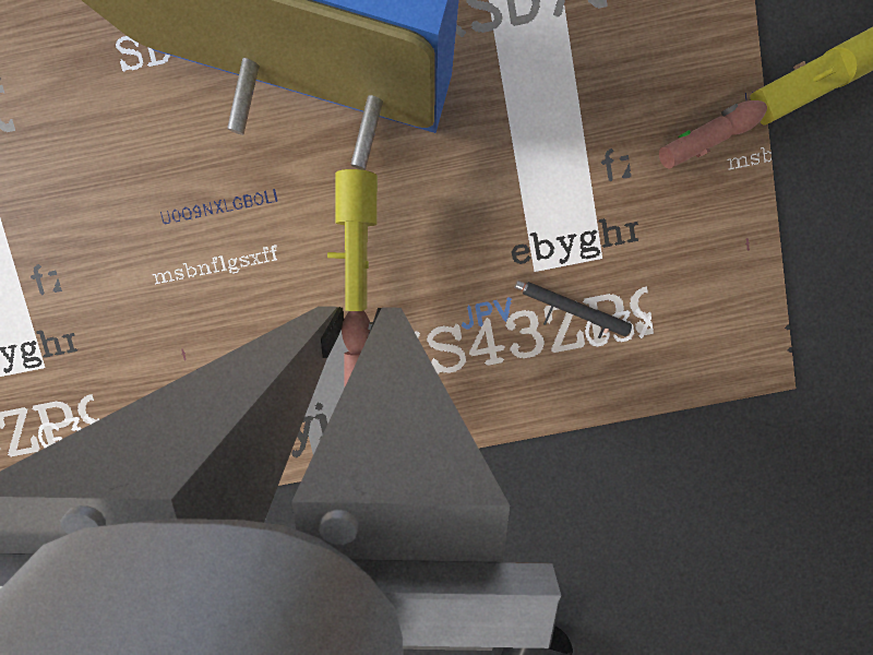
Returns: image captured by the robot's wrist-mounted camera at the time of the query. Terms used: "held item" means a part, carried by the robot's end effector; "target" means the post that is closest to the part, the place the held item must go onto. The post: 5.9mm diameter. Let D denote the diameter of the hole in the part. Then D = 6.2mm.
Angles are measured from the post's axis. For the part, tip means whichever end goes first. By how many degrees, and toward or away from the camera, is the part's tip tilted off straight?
4 degrees, away from the camera.
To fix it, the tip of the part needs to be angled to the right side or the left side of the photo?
It needs to be angled to the right side.
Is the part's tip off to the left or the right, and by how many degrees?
The left, 14°
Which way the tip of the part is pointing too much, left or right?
It points too much to the left.
